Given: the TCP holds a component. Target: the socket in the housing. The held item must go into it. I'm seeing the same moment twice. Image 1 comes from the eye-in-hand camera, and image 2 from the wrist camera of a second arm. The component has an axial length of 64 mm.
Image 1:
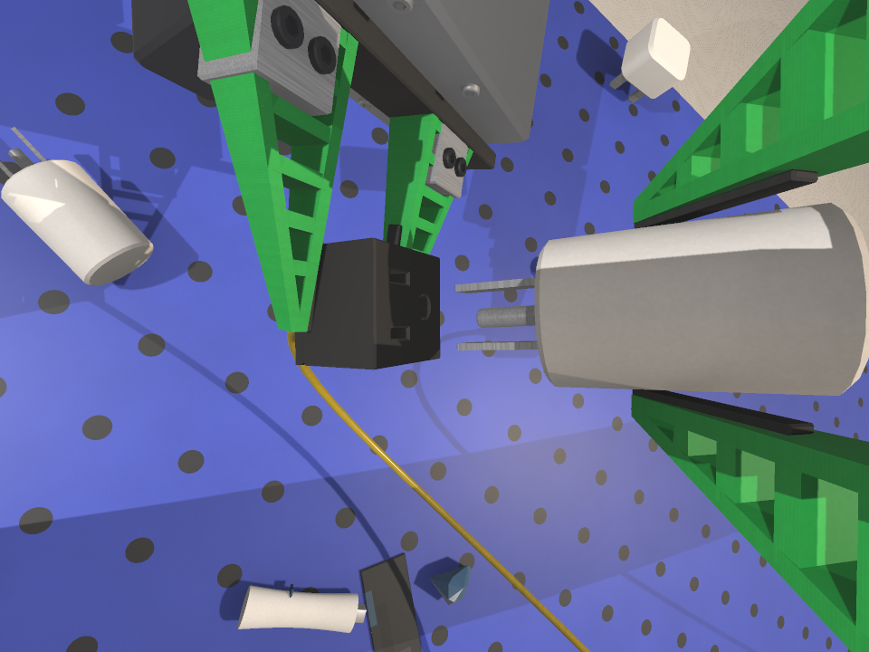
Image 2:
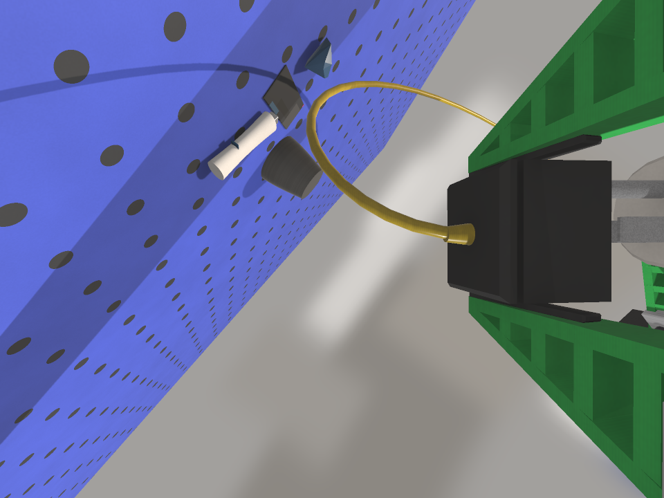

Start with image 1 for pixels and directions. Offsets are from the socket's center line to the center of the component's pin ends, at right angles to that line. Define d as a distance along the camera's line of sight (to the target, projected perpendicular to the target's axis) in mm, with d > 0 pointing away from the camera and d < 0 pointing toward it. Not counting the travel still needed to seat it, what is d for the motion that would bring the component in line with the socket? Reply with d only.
-5.8
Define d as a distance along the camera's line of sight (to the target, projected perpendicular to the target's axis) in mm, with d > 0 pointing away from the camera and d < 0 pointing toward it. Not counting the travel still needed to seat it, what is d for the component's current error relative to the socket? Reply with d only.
5.8
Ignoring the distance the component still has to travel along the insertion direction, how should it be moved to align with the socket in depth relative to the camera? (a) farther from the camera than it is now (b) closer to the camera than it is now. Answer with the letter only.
b
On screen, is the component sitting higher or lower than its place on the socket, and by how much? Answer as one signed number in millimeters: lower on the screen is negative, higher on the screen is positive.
-3.0 mm
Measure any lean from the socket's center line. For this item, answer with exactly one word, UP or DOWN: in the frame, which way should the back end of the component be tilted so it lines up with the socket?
DOWN
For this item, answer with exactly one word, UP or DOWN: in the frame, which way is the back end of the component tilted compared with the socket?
UP
